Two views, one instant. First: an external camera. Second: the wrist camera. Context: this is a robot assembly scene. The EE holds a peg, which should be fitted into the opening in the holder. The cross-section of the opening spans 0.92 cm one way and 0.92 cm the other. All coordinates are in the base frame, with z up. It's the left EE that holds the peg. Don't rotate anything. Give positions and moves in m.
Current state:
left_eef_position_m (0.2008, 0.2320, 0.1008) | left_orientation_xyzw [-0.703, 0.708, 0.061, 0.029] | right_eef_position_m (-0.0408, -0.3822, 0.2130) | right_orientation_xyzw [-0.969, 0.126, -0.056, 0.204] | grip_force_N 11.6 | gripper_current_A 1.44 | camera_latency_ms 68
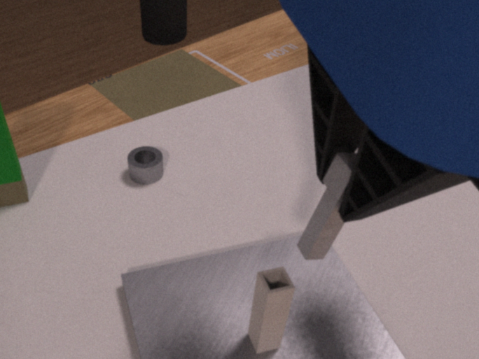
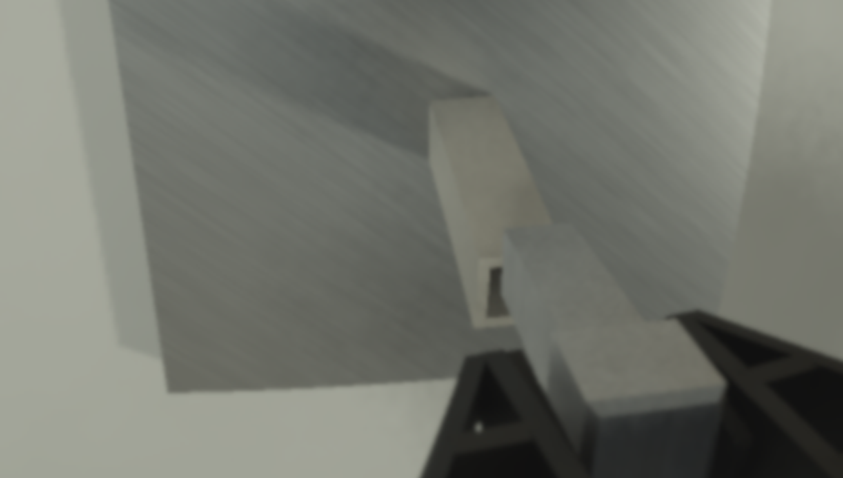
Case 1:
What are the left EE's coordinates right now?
(0.2008, 0.2320, 0.1008)
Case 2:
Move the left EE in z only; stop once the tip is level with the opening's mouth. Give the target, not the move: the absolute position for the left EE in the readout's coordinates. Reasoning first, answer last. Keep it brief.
Now at (0.2008, 0.2320, 0.1008)
Move by (0.0000, 0.0000, -0.0118)
x: 0.2008 + 0.0000 = 0.2008
y: 0.2320 + 0.0000 = 0.2320
z: 0.1008 - 0.0118 = 0.0890
So: (0.2008, 0.2320, 0.0890)
